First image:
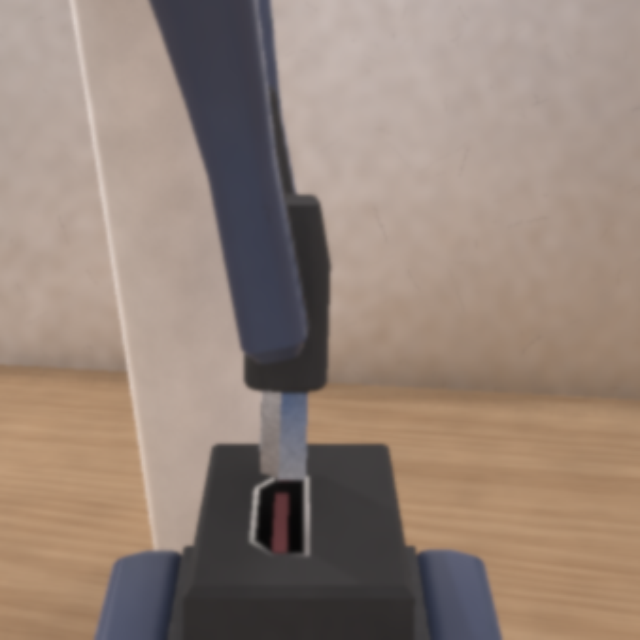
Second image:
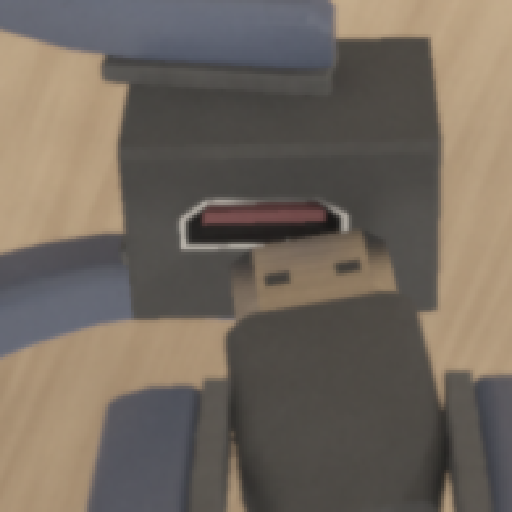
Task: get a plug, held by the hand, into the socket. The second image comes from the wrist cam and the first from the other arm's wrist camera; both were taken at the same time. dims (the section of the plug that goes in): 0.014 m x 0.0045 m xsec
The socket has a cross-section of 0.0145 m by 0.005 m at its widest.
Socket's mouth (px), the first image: x=280, y=513
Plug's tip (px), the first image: x=281, y=457
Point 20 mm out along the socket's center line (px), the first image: x=281, y=325
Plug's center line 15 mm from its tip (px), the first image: x=285, y=315
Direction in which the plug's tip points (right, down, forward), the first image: [-0.03, 1.00, -0.03]
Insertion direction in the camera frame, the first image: [-0.01, 0.99, 0.11]
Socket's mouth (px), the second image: x=263, y=223
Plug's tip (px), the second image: x=307, y=254
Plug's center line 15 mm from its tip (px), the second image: x=332, y=395
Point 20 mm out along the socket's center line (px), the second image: x=255, y=407
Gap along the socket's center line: 4.0 mm
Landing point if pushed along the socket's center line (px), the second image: x=307, y=221
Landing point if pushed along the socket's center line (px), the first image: x=281, y=493
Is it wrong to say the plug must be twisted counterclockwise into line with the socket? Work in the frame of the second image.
Yes
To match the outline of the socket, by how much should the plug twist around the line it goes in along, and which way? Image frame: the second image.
Clockwise, 3°.
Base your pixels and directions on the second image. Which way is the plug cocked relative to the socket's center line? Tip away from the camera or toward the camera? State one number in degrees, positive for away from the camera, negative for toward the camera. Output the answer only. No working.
-1
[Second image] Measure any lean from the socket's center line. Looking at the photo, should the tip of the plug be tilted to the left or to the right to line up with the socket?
To the right.
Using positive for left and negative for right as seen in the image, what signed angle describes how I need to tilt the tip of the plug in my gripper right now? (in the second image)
-8°
